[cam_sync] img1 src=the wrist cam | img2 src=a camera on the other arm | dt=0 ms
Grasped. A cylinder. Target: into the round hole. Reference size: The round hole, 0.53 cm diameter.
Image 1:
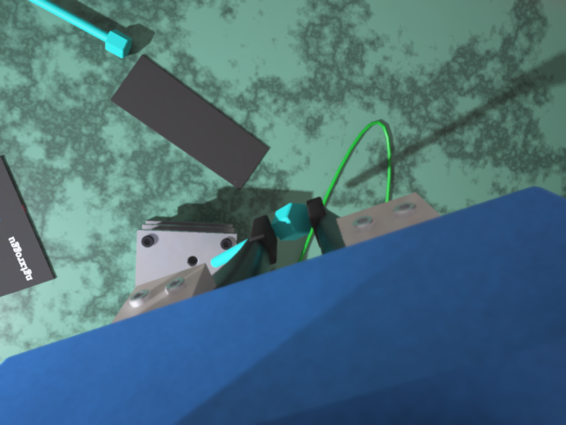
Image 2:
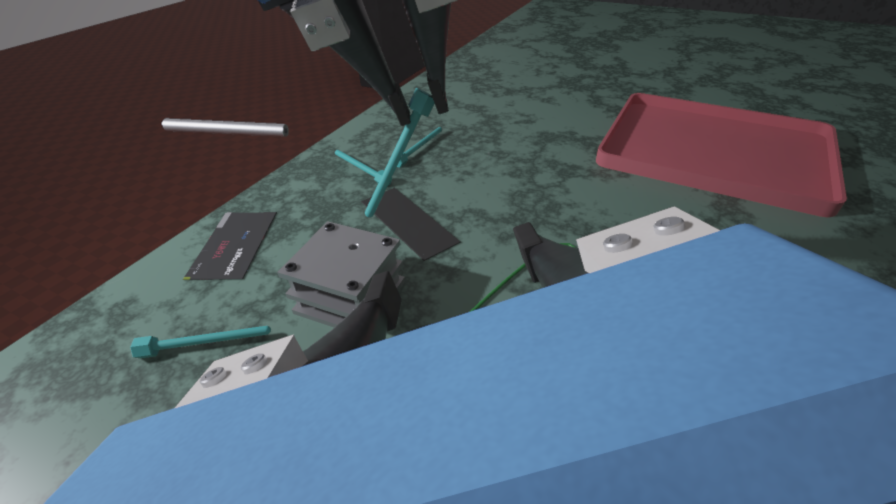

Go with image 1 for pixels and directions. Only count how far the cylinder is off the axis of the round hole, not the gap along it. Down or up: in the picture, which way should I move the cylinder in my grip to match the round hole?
down
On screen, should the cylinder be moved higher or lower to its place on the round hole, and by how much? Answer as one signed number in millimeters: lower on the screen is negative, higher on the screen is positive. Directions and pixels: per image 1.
-4 mm
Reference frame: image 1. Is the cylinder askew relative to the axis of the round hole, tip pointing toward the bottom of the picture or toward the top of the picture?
Down
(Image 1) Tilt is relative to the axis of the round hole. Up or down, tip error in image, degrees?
Down 24°
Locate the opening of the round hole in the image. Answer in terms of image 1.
[192, 261]
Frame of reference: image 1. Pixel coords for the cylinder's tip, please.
[214, 263]
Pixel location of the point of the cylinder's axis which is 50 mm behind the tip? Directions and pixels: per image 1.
[265, 236]
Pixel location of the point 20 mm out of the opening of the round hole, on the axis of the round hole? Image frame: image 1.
[191, 271]
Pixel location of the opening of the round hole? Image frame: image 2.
[353, 246]
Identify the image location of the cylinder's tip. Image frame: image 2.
[367, 216]
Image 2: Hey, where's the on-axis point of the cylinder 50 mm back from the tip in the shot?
[406, 135]
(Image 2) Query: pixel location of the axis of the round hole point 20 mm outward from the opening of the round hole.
[347, 219]
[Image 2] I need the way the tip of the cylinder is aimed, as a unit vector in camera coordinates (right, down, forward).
[-0.46, 0.82, 0.35]
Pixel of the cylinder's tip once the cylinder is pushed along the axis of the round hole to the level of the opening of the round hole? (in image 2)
[373, 245]
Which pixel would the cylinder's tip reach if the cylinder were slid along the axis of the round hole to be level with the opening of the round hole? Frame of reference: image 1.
[213, 252]
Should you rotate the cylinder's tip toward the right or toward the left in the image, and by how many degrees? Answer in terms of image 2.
Toward the right, 33°
